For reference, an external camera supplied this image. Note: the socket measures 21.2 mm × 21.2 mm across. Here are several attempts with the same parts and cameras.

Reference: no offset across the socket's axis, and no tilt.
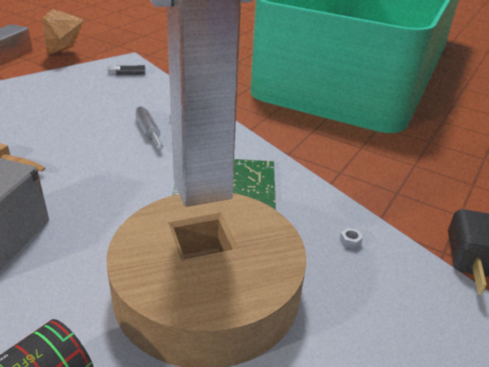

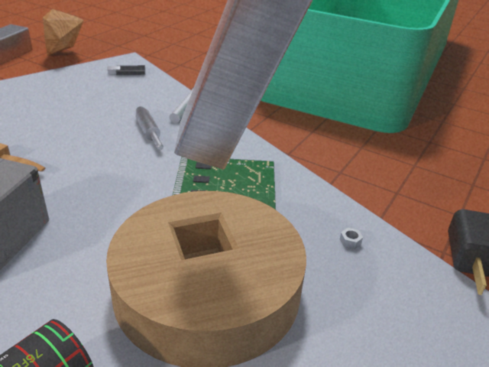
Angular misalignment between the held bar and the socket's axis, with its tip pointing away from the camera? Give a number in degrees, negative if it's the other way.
13
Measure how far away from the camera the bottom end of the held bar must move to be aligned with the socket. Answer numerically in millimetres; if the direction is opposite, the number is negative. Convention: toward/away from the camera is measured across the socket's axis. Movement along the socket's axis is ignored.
-0.1
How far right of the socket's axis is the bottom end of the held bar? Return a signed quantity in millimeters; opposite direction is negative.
0.0
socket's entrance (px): (202, 234)
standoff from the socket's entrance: 46.1 mm

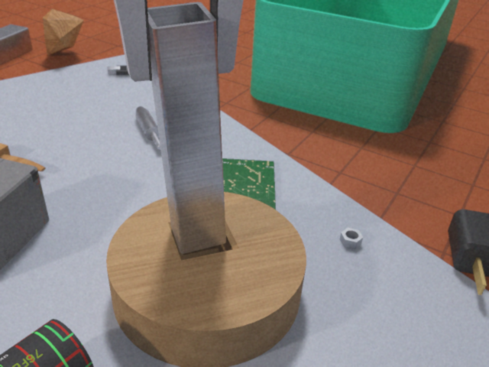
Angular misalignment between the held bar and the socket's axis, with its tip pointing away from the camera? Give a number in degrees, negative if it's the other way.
2
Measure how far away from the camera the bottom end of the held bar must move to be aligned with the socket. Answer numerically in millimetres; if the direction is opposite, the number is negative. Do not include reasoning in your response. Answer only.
1.1
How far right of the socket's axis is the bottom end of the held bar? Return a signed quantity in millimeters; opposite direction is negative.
-2.0
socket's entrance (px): (202, 234)
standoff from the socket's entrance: 2.2 mm

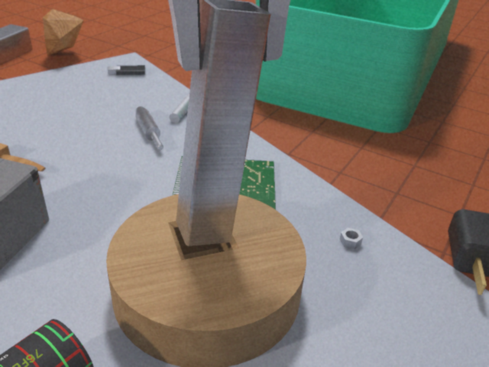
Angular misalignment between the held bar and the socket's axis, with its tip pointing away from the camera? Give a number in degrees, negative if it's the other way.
-6
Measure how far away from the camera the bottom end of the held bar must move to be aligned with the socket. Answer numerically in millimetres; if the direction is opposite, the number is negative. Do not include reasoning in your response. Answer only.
-0.2
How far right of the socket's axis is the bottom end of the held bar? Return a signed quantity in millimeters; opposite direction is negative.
0.2
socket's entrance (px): (202, 234)
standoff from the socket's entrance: 2.5 mm

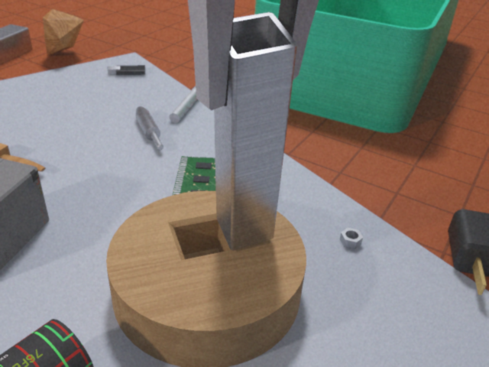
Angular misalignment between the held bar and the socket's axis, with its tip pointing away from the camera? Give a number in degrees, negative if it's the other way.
12
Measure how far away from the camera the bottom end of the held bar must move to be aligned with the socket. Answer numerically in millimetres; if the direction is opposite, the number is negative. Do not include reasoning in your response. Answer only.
-1.5
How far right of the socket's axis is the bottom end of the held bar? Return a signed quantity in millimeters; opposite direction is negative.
18.2
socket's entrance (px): (202, 234)
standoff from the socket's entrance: 4.0 mm

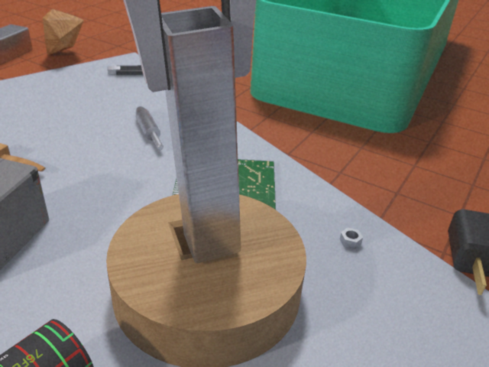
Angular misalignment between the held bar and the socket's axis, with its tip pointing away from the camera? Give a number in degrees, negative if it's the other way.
2
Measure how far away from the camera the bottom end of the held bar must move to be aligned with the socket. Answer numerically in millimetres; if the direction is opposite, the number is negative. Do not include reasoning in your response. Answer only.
7.4
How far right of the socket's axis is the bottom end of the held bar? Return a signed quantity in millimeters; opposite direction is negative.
4.0
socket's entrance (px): (202, 234)
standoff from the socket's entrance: 2.9 mm

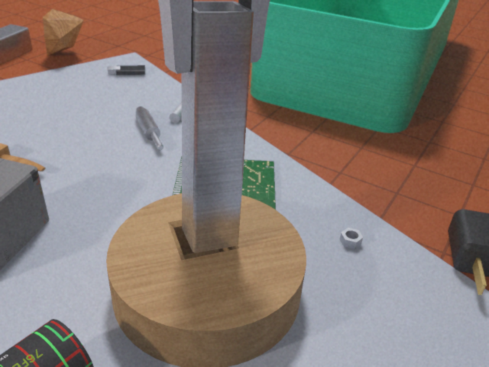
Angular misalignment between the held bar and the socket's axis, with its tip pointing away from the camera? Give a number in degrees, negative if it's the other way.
-6
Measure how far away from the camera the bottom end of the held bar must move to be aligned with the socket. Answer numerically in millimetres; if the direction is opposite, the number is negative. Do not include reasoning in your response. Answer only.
2.9
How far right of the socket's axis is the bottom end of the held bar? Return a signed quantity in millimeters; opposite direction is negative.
3.1
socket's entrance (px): (202, 234)
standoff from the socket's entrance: 2.2 mm

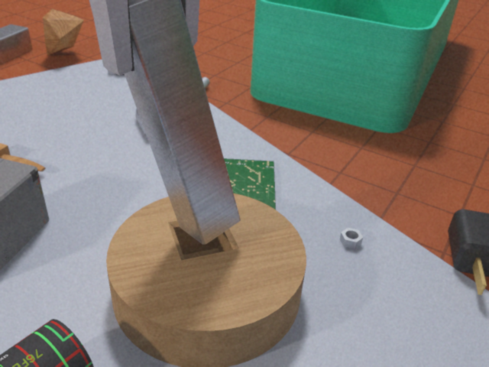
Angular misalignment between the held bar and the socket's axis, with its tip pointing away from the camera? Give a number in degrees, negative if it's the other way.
-3
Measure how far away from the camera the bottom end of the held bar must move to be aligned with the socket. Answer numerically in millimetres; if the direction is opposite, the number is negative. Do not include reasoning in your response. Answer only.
1.8
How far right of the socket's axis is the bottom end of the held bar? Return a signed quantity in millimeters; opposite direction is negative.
3.0
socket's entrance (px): (202, 234)
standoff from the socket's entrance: 8.3 mm
